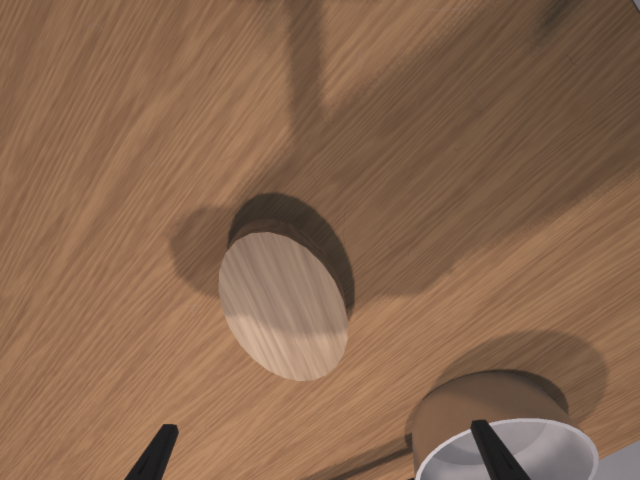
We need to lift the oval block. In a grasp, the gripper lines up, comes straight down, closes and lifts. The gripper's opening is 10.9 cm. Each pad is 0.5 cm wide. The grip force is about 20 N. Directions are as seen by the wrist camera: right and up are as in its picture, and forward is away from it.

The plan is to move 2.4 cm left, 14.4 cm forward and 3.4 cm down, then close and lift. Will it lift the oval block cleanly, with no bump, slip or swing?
No

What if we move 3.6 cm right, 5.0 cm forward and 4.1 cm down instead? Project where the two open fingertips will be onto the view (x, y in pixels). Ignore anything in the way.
(286, 457) and (500, 454)

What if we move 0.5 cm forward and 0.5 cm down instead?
(183, 434) and (465, 430)

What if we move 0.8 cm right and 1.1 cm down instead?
(199, 457) and (492, 453)
